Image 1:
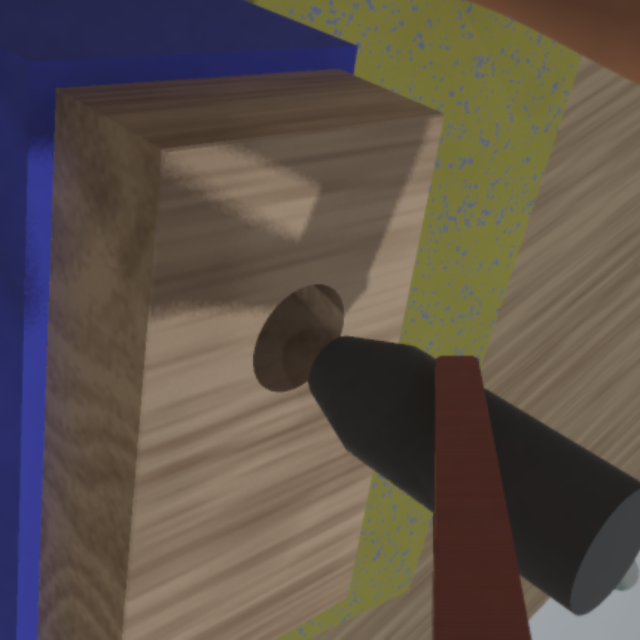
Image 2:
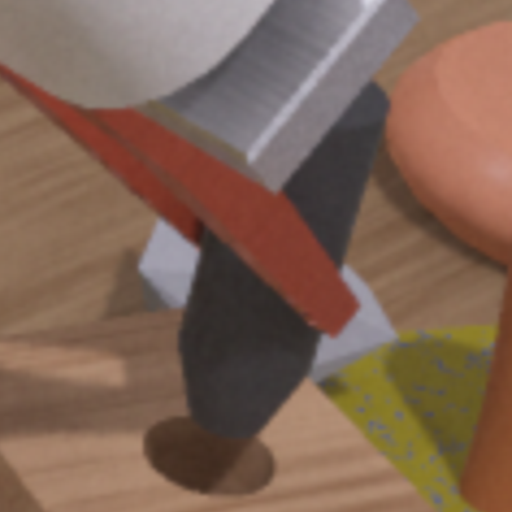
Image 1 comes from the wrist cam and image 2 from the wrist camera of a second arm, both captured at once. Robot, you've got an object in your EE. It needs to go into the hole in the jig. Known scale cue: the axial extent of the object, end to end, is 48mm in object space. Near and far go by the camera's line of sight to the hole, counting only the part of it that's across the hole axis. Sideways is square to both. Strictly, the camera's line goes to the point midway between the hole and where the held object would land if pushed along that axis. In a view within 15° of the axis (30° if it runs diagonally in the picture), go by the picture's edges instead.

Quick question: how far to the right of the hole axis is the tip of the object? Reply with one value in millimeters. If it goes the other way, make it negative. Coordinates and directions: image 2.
1
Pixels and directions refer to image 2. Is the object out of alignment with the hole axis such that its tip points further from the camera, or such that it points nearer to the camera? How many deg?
0.4 degrees nearer
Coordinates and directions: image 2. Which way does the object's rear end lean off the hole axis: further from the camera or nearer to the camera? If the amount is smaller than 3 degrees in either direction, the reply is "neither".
neither
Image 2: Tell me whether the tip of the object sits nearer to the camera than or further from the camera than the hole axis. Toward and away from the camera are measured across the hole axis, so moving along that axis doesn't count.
nearer
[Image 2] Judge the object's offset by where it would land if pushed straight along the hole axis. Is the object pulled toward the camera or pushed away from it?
pulled
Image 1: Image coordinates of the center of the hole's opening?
(300, 338)
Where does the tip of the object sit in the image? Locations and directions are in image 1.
(334, 367)
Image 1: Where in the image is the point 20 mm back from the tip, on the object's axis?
(438, 435)
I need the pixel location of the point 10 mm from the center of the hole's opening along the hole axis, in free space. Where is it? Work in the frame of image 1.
(347, 370)
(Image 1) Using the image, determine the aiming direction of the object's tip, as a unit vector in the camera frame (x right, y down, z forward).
[-0.72, -0.40, 0.56]
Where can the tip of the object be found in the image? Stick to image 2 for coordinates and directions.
(226, 415)
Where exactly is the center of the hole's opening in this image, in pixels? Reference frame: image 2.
(208, 455)
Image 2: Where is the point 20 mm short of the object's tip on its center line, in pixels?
(262, 287)
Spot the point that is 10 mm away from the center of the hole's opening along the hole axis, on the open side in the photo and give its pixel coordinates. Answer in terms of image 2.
(225, 394)
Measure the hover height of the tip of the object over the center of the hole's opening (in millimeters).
7
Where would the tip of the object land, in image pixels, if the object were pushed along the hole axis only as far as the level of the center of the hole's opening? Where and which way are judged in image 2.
(214, 459)
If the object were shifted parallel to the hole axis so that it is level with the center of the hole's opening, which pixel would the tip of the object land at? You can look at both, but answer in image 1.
(300, 344)
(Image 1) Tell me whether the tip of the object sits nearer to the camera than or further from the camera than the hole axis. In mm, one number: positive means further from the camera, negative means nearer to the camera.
1
